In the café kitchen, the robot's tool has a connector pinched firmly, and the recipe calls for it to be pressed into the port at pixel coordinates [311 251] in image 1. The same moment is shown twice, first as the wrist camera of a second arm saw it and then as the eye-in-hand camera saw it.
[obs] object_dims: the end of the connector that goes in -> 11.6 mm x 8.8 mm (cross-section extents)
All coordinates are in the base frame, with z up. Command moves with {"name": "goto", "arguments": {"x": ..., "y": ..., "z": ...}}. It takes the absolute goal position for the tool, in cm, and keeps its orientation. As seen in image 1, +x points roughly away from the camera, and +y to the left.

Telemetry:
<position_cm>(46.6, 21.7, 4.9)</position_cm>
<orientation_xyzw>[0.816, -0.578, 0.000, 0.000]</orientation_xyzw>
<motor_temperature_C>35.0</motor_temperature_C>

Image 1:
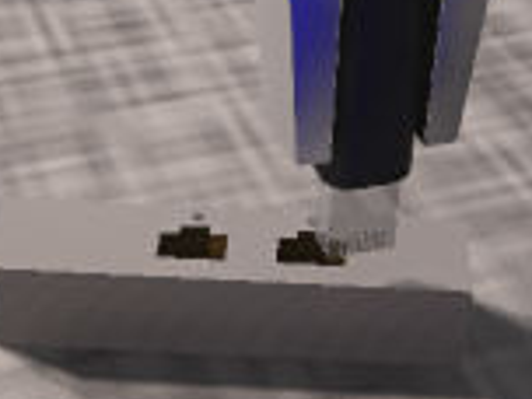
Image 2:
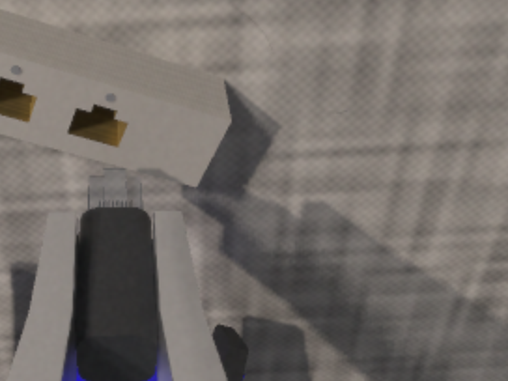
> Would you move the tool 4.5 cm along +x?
{"name": "goto", "arguments": {"x": 51.1, "y": 21.7, "z": 4.9}}
